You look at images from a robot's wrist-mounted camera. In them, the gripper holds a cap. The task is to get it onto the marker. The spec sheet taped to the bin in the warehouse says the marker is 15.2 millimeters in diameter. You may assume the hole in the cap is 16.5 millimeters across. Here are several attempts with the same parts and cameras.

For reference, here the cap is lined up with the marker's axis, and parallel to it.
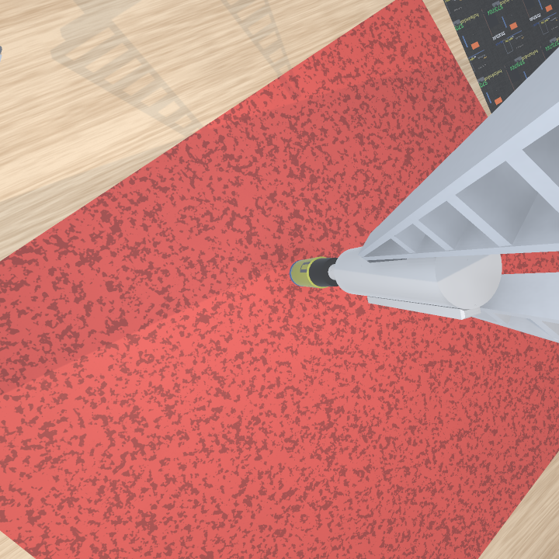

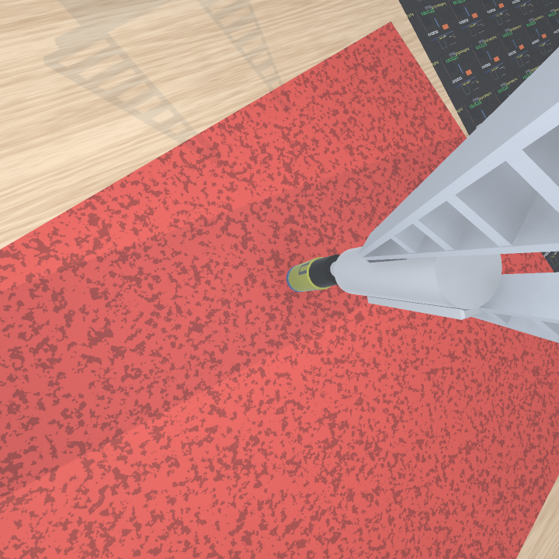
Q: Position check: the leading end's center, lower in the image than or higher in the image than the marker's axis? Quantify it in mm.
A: lower, 2.4 mm

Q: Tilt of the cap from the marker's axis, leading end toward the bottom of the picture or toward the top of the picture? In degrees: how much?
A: up, 5°

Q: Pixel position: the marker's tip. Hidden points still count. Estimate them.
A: [350, 266]

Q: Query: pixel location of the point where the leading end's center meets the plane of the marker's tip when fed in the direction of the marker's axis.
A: [350, 272]

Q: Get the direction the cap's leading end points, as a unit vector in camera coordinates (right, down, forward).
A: [-0.23, -0.01, 0.97]

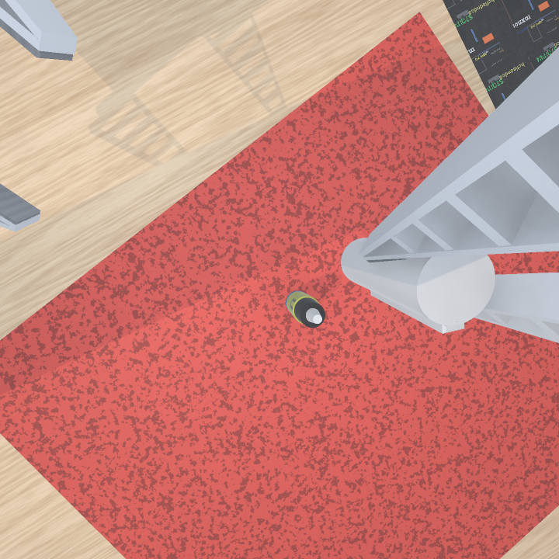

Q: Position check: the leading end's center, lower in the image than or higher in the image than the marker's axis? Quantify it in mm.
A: higher, 30.8 mm

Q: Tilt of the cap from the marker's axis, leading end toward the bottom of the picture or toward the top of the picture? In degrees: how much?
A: up, 8°

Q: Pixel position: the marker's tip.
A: [317, 319]

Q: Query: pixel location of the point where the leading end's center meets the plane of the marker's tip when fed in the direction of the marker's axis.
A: [344, 262]

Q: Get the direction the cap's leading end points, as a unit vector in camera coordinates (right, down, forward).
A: [-0.10, -0.18, 0.98]

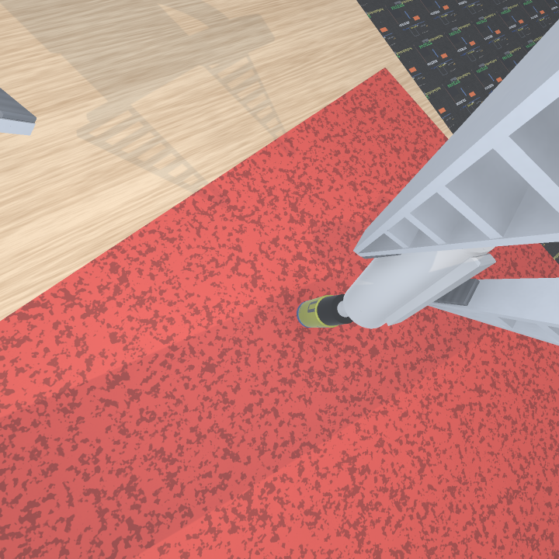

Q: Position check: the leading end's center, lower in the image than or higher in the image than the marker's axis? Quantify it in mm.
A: lower, 0.3 mm

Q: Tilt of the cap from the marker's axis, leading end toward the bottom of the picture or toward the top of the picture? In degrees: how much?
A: down, 20°

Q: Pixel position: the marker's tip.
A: [356, 307]

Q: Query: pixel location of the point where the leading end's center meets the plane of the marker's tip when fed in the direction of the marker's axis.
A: [356, 307]

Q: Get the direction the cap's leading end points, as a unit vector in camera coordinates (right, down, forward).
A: [-0.16, 0.51, 0.84]

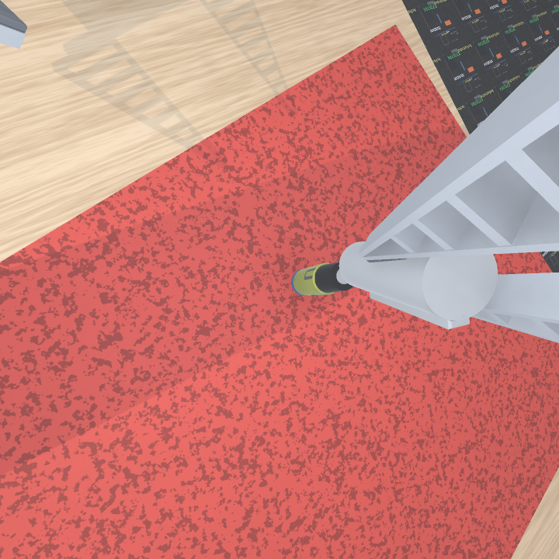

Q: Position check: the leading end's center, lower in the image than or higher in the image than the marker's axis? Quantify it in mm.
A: higher, 3.5 mm

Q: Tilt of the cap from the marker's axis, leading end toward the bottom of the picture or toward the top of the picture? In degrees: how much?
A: up, 10°

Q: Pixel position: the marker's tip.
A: [356, 273]

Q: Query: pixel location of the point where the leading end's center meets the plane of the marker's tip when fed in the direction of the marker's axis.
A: [353, 266]

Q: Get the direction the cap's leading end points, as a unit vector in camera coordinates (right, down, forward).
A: [-0.13, -0.12, 0.98]

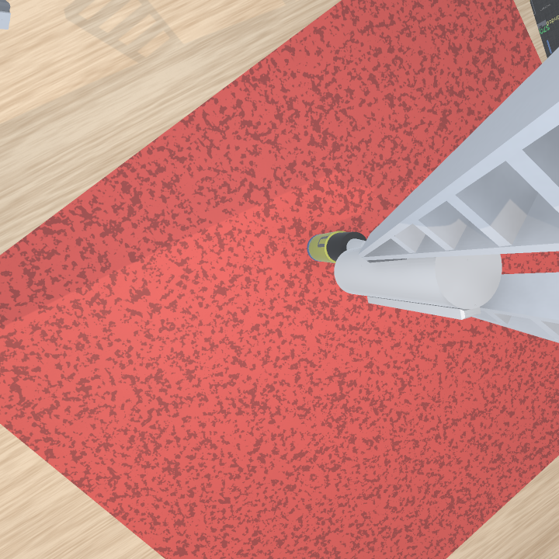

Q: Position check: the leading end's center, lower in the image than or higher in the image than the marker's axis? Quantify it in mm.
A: lower, 10.4 mm

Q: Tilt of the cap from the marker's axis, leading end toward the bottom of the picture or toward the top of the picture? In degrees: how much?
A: down, 6°

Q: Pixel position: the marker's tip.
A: [365, 246]

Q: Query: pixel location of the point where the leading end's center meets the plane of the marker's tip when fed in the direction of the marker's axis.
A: [351, 270]

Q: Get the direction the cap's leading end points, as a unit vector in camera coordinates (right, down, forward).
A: [-0.23, -0.01, 0.97]

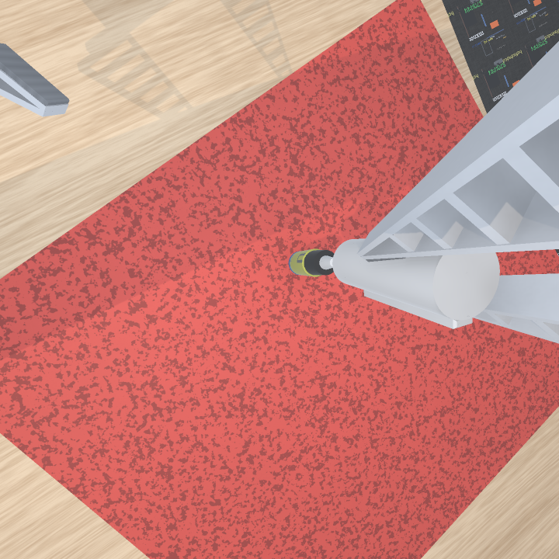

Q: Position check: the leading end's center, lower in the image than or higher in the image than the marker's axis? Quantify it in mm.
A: 0.0 mm

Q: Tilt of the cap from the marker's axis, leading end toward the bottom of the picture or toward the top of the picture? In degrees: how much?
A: up, 5°

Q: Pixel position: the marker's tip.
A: [334, 262]

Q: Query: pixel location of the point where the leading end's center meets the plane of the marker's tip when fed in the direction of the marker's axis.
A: [328, 262]

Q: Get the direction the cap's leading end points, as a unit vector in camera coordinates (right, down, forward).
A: [-0.24, -0.15, 0.96]

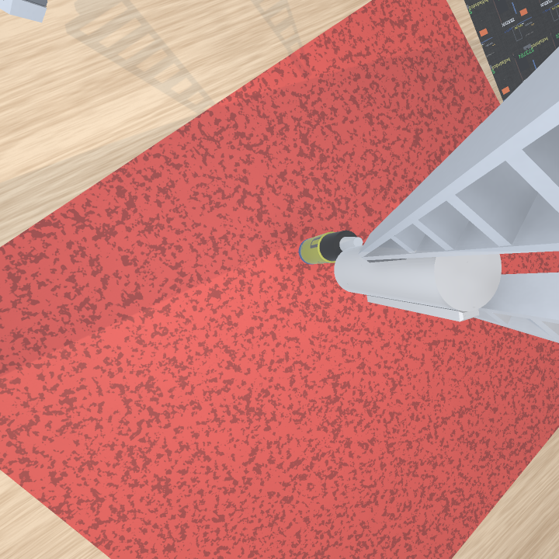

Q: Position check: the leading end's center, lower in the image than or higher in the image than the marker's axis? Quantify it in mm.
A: lower, 11.4 mm

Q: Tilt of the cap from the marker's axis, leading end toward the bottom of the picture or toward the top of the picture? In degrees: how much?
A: 0°

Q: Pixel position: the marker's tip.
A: [358, 242]

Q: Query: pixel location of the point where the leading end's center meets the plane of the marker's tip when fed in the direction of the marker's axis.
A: [343, 269]

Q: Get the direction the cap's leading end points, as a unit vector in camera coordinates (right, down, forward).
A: [-0.22, -0.03, 0.97]
